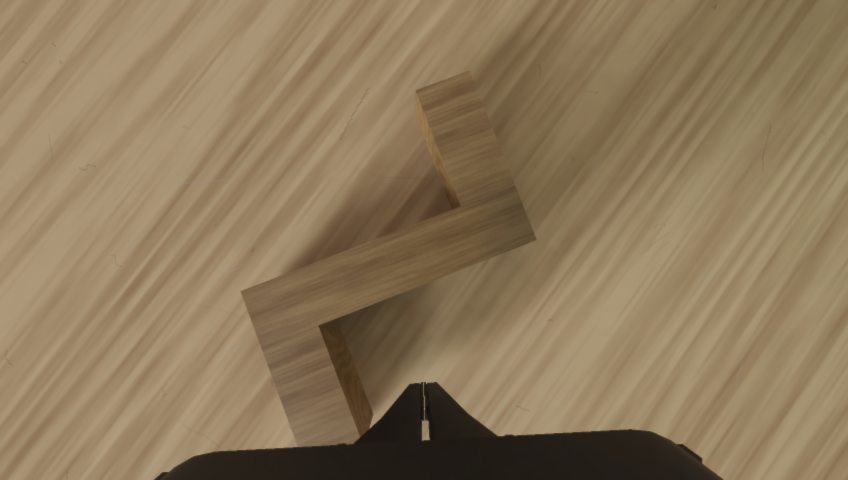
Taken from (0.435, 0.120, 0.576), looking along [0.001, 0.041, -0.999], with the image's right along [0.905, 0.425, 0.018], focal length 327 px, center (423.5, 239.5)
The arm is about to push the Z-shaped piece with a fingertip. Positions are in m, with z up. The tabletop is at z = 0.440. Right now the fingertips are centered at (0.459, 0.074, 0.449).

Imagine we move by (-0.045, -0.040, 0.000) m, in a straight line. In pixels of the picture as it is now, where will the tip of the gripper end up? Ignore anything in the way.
(271, 436)

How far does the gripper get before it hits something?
About 0.015 m
